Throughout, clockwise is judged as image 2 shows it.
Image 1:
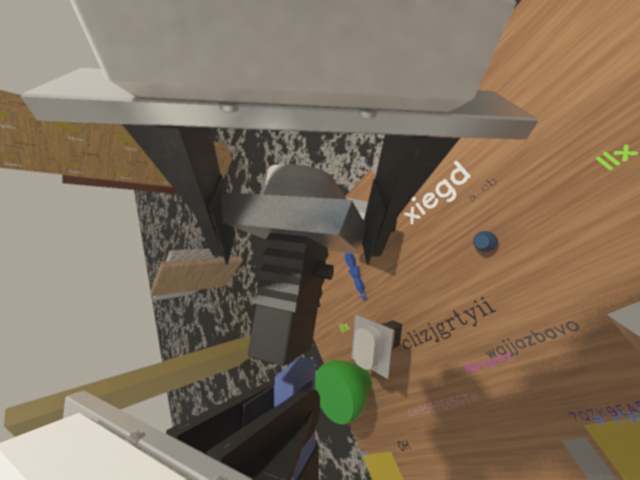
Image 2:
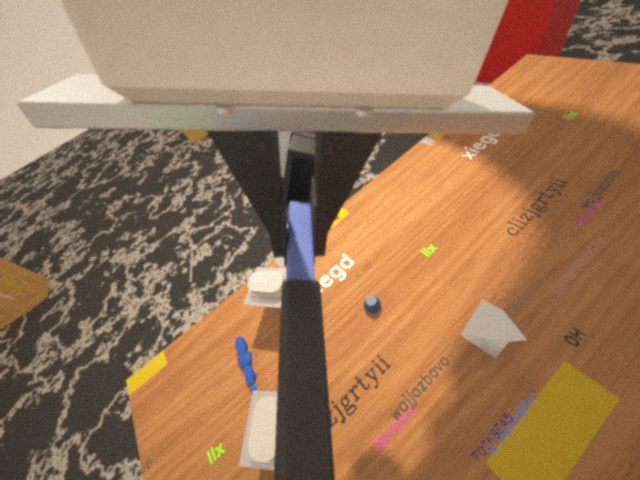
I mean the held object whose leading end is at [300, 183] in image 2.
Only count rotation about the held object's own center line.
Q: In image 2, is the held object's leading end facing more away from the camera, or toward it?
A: toward

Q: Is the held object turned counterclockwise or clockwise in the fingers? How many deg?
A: counterclockwise, 22°

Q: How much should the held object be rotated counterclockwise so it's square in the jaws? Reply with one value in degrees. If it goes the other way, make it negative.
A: -22
